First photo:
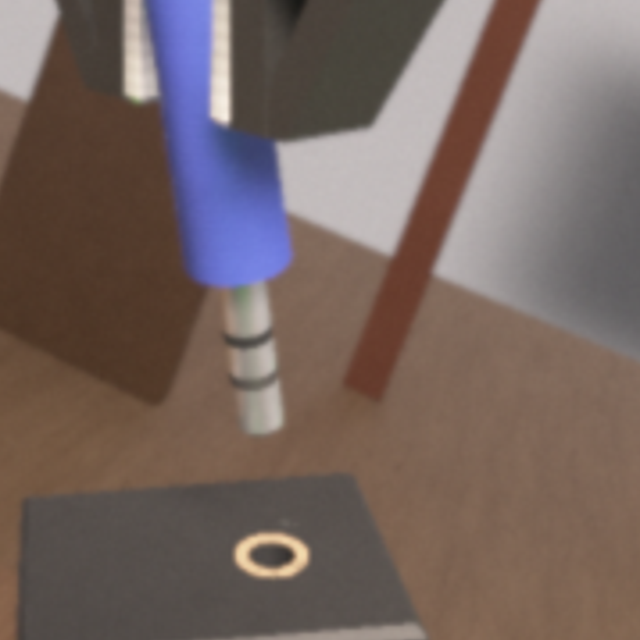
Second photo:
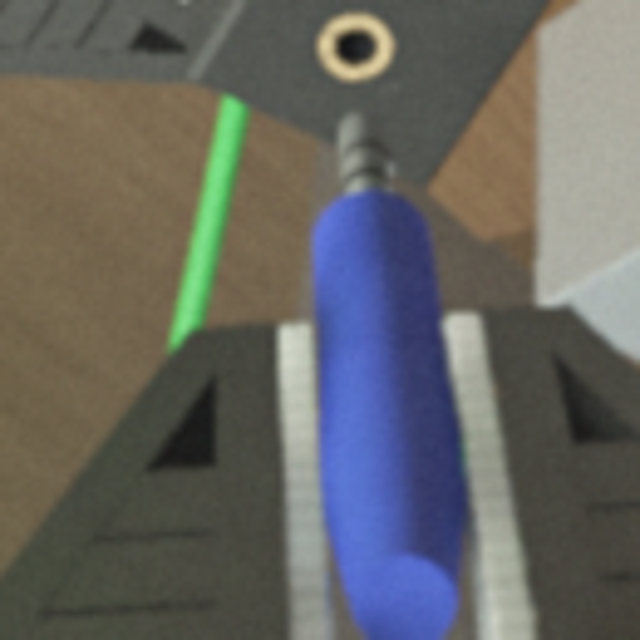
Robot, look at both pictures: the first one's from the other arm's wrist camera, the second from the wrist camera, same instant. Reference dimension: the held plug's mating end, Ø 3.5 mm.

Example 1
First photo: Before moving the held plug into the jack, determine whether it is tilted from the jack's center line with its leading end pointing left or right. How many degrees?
5 degrees right

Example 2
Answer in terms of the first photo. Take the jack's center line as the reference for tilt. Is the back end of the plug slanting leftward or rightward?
It slants leftward.

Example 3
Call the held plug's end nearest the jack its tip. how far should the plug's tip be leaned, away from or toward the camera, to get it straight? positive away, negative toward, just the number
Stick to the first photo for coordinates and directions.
-6°

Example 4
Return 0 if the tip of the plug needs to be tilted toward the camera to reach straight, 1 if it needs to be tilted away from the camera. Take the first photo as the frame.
0

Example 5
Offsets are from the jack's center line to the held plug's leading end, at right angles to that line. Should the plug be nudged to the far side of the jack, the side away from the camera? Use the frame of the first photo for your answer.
Yes

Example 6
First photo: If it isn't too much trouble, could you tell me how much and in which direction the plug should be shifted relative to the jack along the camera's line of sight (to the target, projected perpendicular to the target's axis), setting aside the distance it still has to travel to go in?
1 mm away from the camera

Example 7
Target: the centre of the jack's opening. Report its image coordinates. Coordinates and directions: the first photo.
(271, 555)

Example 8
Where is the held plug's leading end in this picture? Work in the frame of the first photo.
(260, 426)

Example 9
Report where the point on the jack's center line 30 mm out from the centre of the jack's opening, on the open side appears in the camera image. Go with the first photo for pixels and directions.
(262, 185)

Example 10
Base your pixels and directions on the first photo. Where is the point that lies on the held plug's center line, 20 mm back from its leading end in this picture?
(227, 183)

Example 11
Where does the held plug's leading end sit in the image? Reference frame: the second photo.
(363, 130)

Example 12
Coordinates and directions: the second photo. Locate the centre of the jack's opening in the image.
(355, 47)

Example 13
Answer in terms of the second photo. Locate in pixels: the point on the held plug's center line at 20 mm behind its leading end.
(378, 302)

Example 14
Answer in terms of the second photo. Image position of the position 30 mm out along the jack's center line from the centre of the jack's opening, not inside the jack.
(389, 340)

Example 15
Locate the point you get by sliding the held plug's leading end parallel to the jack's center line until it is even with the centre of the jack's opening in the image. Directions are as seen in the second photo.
(352, 36)

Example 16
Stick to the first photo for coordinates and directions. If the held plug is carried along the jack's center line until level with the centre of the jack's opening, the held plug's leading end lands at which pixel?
(264, 560)
